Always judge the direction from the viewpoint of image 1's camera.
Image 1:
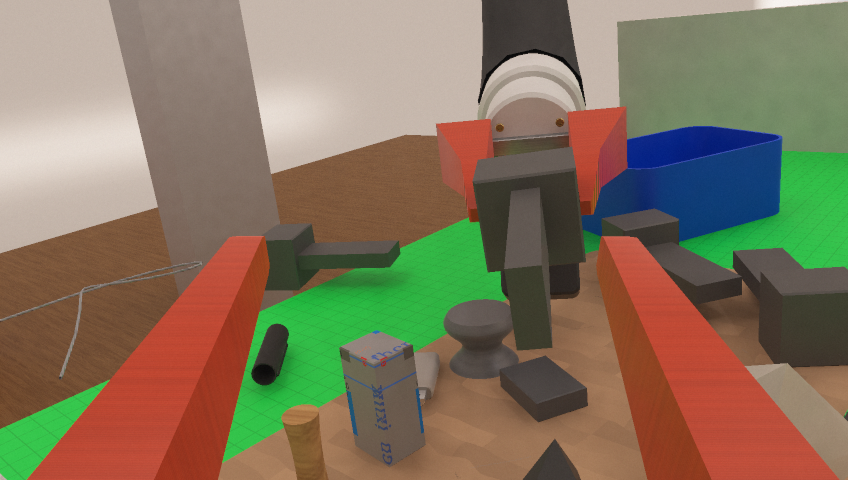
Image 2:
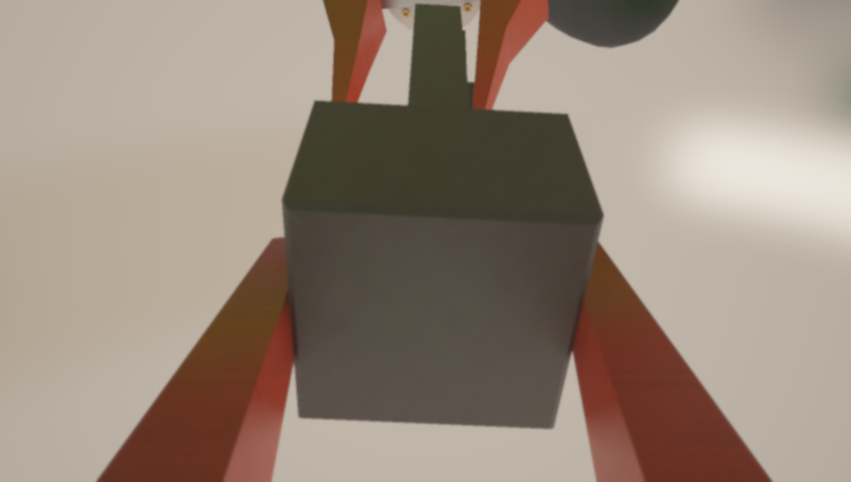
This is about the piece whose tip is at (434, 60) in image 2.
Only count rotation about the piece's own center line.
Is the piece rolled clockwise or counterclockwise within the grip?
Counterclockwise
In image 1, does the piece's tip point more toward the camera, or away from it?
Toward
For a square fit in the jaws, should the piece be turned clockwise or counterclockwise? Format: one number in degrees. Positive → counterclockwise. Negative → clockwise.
-3.3
